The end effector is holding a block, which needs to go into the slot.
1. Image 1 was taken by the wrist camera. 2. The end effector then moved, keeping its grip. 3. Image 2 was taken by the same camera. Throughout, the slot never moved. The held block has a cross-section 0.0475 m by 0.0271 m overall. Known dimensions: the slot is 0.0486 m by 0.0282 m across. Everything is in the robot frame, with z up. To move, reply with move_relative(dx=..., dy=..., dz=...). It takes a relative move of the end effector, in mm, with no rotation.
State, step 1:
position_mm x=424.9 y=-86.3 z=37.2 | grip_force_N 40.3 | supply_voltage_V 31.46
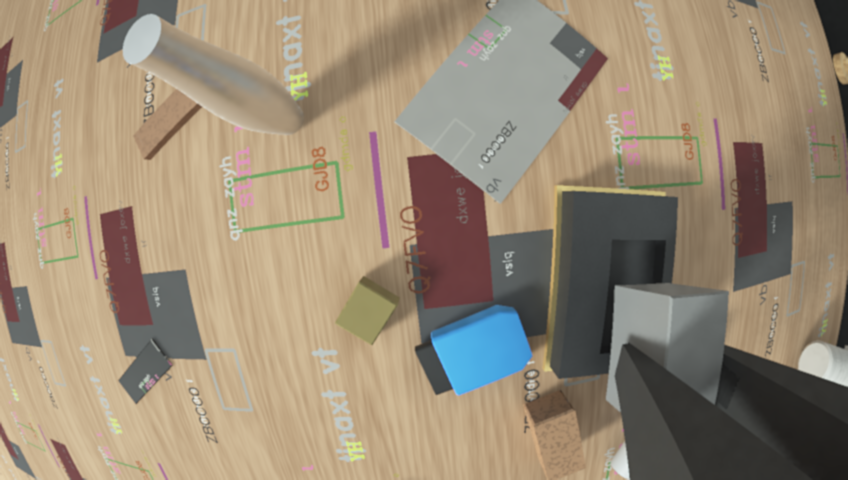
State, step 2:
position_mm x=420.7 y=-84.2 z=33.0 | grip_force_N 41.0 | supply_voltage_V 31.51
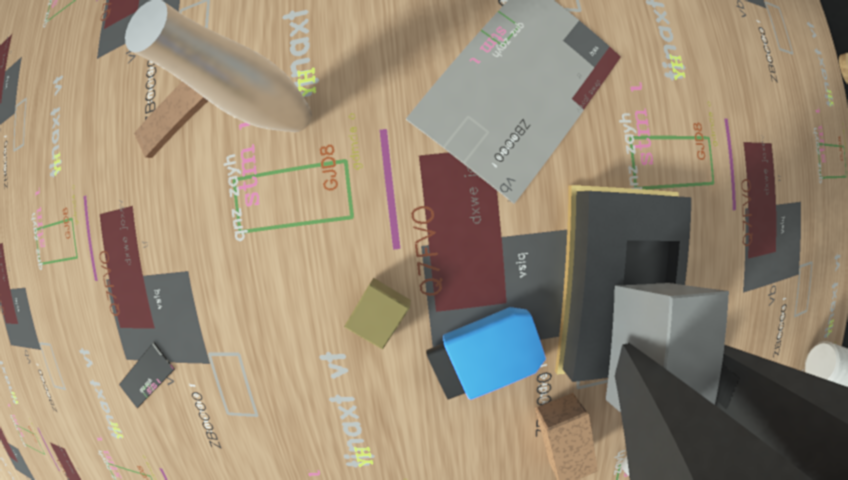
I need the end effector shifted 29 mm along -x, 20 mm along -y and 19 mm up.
move_relative(dx=-29.0, dy=-20.0, dz=19.0)
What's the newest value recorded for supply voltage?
31.51 V
